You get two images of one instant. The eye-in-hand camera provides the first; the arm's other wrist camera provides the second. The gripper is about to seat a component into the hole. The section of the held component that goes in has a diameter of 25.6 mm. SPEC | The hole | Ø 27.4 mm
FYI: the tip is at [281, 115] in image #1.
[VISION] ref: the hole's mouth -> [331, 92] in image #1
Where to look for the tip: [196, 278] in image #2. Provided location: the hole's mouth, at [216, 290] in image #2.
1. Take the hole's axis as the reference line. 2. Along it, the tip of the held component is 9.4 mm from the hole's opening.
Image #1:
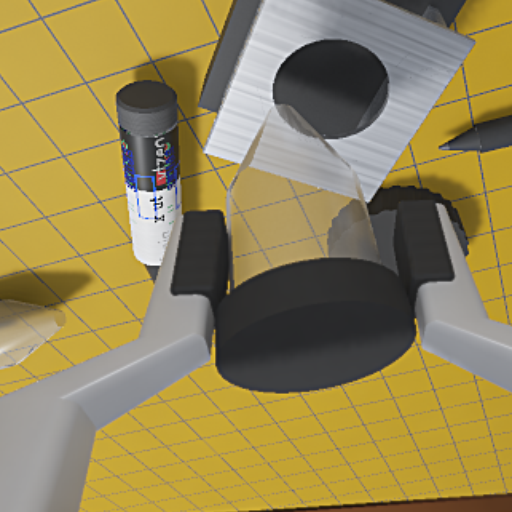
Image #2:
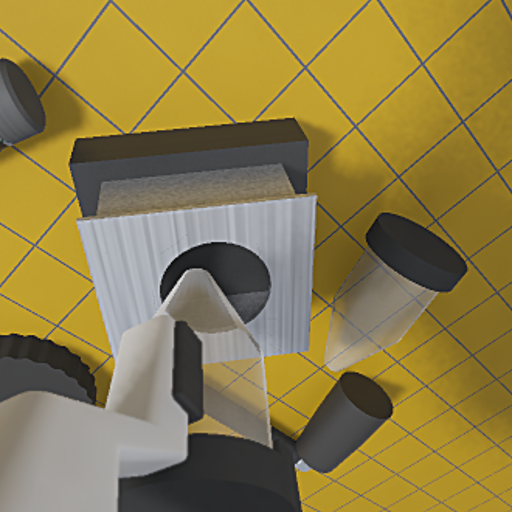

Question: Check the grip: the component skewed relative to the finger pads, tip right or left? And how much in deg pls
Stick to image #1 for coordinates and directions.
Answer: left, 6 degrees

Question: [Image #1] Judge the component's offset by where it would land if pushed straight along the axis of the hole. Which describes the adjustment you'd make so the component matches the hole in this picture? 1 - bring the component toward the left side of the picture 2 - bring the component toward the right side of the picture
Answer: 2

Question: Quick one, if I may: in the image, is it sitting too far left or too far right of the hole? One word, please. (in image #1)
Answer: left

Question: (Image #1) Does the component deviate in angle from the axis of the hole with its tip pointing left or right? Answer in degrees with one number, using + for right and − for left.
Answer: -6

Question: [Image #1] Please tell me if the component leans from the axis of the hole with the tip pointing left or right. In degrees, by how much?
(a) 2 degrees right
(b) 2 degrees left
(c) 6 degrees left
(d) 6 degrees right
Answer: c

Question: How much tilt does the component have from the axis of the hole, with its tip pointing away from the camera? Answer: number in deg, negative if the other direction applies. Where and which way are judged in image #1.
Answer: -9

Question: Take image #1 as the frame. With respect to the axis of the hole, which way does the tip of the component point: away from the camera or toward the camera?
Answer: toward

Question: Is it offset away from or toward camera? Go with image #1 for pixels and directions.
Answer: Toward

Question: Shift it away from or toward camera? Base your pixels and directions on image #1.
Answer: Away
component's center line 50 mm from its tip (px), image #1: [315, 332]
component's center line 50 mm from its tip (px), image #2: [196, 502]
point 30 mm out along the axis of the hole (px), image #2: [230, 377]
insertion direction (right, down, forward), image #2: [-0.12, -0.64, 0.76]
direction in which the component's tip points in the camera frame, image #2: [-0.04, -0.76, 0.65]
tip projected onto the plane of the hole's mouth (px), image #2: [193, 255]
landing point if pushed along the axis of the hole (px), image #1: [282, 92]

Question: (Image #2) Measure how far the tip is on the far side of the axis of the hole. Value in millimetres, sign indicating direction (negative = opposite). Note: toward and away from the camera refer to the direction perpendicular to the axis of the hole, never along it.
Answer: -10.8

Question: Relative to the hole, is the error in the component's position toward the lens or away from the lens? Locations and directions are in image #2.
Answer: Toward the lens
